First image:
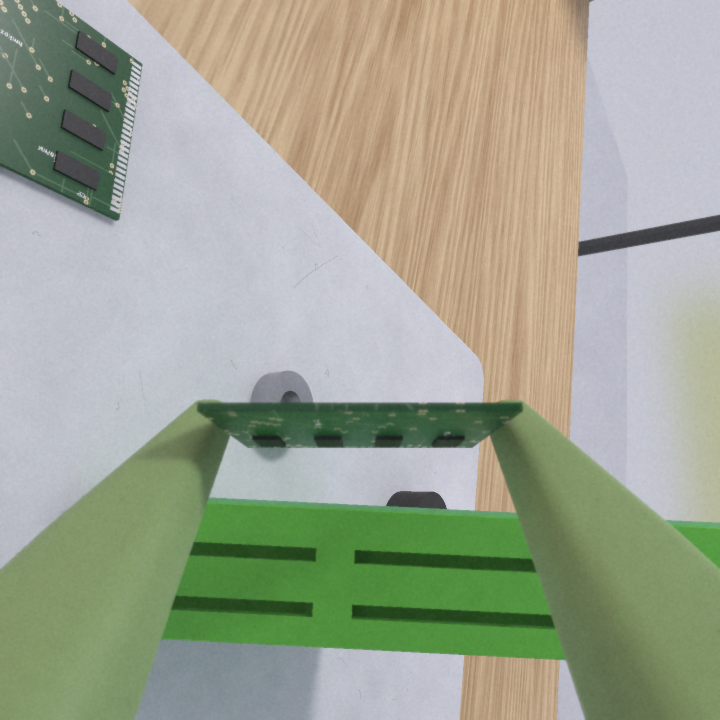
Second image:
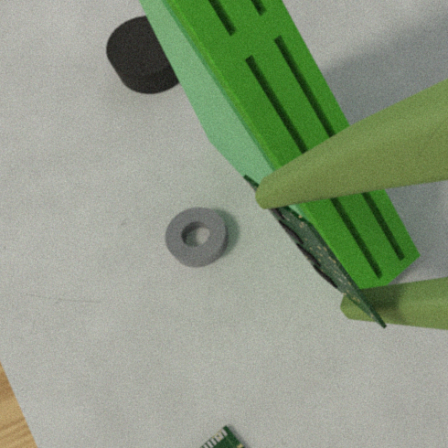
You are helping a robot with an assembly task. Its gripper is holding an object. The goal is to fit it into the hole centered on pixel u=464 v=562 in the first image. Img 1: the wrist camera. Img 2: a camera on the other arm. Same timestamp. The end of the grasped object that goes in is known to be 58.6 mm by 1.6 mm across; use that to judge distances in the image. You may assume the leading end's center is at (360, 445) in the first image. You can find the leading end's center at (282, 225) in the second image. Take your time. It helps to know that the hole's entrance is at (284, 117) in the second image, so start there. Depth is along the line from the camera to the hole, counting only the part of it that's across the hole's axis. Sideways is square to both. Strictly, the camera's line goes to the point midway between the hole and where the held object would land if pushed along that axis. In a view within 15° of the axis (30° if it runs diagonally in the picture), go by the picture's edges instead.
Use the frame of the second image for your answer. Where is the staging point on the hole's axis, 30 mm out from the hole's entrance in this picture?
(319, 136)
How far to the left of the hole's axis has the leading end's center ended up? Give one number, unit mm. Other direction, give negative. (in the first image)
+28.8
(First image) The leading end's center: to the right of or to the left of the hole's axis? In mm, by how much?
Left, 28.8 mm
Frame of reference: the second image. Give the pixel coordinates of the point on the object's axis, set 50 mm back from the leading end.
(343, 274)
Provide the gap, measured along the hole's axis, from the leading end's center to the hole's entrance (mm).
16.9 mm
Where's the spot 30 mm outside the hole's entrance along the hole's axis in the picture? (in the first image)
(484, 568)
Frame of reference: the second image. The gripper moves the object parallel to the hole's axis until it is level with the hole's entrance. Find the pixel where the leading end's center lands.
(265, 211)
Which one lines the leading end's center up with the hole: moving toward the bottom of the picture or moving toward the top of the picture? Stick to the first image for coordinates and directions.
Down
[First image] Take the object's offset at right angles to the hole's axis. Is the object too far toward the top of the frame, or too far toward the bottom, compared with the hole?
Too far toward the top
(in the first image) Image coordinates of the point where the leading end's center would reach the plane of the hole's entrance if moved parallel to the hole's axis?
(360, 452)
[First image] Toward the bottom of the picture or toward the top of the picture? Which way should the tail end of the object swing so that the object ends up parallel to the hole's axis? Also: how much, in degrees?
0.0°
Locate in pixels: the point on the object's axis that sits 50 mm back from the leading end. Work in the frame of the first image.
(360, 412)
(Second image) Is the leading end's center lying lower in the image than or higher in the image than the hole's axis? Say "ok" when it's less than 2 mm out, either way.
Lower
